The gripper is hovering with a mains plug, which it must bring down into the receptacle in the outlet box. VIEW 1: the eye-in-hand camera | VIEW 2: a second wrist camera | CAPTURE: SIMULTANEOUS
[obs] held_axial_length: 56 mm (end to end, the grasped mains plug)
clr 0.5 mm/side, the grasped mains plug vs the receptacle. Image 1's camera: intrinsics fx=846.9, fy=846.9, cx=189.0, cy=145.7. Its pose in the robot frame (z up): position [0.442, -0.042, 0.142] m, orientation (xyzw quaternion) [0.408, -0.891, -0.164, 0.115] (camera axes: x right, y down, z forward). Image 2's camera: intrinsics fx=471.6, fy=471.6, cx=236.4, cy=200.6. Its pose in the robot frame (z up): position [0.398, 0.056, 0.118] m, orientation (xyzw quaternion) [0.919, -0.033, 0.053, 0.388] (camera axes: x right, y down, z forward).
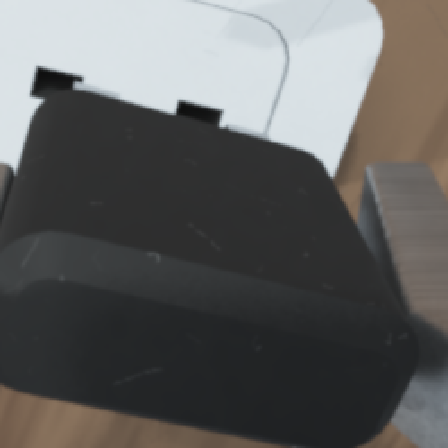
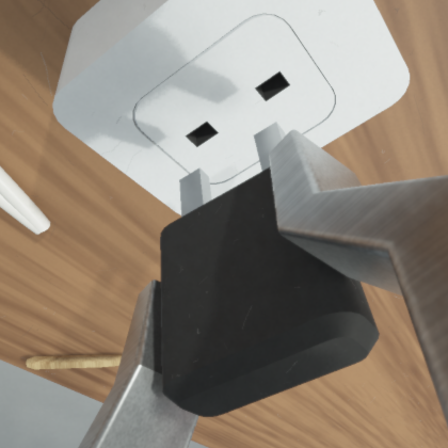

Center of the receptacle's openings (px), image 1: [128, 103]
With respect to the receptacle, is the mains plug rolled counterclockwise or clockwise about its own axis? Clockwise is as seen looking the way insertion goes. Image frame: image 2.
Clockwise
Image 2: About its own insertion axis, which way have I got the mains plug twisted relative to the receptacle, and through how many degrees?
Clockwise, through 2 degrees.
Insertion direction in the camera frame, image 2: [-0.12, -0.71, 0.69]
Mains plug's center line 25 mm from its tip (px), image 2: [244, 233]
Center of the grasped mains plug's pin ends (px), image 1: [169, 120]
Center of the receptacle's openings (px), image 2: [236, 111]
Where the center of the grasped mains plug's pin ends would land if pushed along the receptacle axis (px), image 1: [166, 95]
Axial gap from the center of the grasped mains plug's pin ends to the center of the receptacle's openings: 10.6 mm
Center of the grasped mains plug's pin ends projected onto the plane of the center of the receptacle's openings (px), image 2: [225, 129]
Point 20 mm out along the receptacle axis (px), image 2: [247, 163]
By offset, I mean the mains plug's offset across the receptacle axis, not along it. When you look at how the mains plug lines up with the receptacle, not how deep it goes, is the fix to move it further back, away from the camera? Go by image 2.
No
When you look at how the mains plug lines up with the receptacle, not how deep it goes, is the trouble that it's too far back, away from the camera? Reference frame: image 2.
Yes
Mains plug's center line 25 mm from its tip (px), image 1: [180, 198]
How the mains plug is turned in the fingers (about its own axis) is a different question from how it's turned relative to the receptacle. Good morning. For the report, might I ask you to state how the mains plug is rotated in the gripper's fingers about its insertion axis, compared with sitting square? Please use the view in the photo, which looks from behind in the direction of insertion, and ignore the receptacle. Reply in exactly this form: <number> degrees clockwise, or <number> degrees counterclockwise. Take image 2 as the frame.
18 degrees clockwise
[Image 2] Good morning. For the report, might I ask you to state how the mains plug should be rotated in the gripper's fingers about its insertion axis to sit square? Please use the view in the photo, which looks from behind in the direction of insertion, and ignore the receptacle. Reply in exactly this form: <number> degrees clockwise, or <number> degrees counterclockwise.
18 degrees counterclockwise
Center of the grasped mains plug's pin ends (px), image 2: [230, 155]
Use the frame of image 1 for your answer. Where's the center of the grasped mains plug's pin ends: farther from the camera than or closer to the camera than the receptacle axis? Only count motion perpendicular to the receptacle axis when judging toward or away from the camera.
Closer
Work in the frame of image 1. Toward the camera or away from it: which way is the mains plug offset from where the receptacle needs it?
Toward
